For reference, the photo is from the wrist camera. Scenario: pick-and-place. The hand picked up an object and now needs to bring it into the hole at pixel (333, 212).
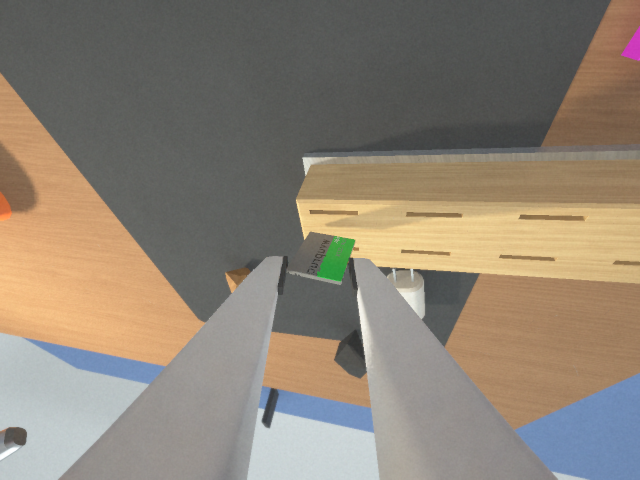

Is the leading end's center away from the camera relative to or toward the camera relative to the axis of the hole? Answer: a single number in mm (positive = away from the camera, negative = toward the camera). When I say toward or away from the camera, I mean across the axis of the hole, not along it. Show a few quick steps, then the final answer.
Leading end at (332, 236), hole at (333, 212)
Gap along the axis ≈ 6.0 mm
Pushed straight in, it lands at (334, 229)
Its miss has a component of 16.0 px away from the camera
Scale that way ≈ 1.48 px/mm
Offset = 16.0 / 1.48 = 10.8 mm
So: 10.8

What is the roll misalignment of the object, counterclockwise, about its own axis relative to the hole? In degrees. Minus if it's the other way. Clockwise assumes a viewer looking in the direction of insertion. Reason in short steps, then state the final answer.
Across its leading end, its midline runs from (310, 232) to (355, 241)
Matched to the hole, that would run from (310, 234) to (355, 239)
So it's rolled about 5° clockwise
So: -5

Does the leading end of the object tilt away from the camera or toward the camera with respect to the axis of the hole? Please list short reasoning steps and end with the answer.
Leading end at (332, 236)
30 mm back along its center line: (314, 274)
If it were straight, that would be at (321, 284)
The difference has a component of 6.5 px toward the camera
At about 1.41 px/mm, that's 6.5 / 1.41 = 4.6 mm
Its back end leans asin(4.6 / 30) = 9° that way, so its leading end points away from the camera
So: away

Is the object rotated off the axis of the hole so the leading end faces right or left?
right

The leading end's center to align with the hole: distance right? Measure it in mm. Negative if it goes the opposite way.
-2.3

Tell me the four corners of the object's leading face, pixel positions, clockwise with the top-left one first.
(310, 231), (355, 239), (355, 242), (310, 234)

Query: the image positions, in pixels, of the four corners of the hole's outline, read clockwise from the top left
(309, 210), (358, 211), (358, 215), (310, 214)

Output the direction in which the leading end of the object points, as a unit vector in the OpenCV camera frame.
[0.29, -0.53, 0.79]

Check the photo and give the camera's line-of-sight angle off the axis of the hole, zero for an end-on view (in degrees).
39 degrees
